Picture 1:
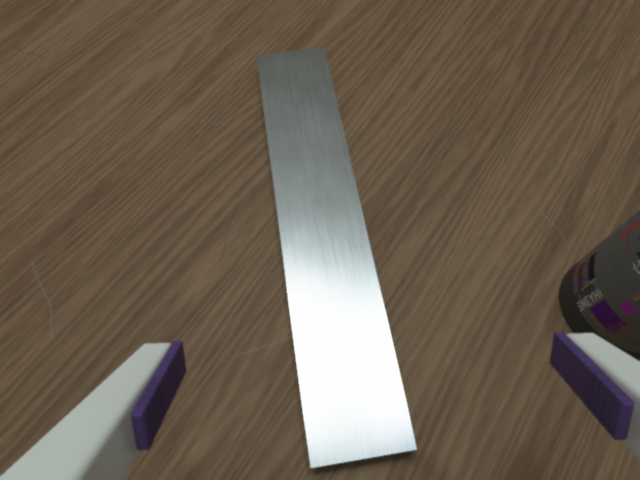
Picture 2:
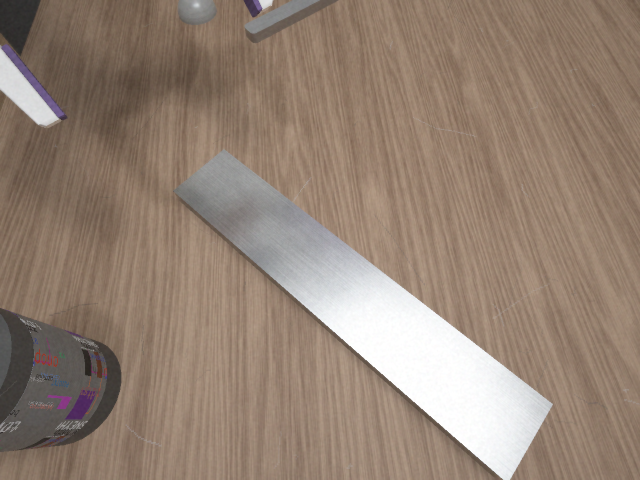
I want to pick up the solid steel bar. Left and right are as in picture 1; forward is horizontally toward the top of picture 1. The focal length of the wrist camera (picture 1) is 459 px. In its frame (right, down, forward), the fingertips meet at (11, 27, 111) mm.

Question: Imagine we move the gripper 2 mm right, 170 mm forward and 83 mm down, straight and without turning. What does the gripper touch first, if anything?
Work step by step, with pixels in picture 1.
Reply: Path of the gripper's tip: (367, 351) to (345, 87)
Height above the table: 104 mm to 21 mm
Nothing is in the way.
Answer: Nothing

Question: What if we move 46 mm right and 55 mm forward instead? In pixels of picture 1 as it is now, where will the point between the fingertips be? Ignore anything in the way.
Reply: (516, 164)

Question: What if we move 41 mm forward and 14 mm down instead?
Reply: (357, 229)
